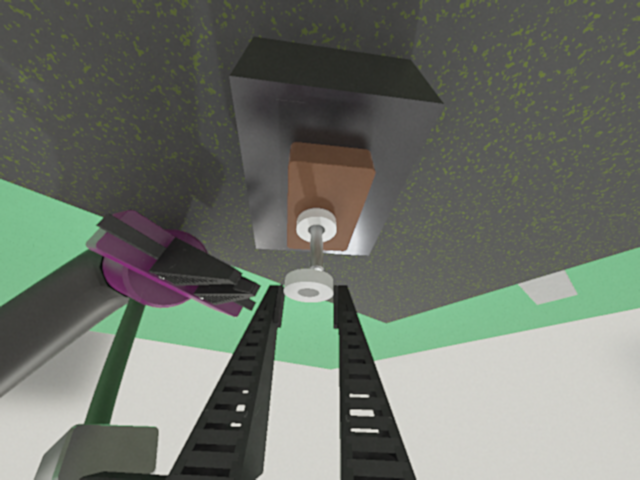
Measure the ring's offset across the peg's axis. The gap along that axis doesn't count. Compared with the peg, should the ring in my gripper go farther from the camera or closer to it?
It should go farther from the camera.
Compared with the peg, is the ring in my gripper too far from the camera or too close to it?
It's too close to the camera.
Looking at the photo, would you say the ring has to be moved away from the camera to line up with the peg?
Yes
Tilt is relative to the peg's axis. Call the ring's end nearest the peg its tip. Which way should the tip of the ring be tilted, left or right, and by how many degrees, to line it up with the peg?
Left, 2.3 degrees
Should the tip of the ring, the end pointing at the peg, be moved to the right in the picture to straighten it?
No
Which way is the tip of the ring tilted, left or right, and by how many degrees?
Right, 2.3 degrees
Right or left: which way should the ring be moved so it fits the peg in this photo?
right
